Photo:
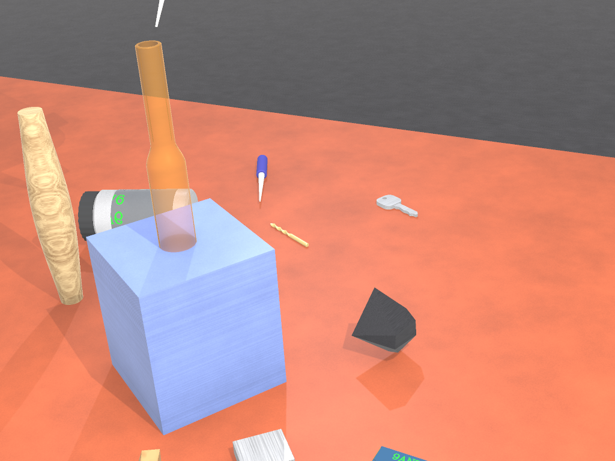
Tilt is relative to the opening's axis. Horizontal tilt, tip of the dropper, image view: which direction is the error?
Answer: Left

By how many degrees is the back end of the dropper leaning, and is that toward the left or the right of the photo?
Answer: 20°, toward the right.

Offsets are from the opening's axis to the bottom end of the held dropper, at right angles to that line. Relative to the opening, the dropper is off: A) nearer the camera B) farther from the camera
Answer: B

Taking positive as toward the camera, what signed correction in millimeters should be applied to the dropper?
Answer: +3.3 mm

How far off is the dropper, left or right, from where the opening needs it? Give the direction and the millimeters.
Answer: 5.6 mm right
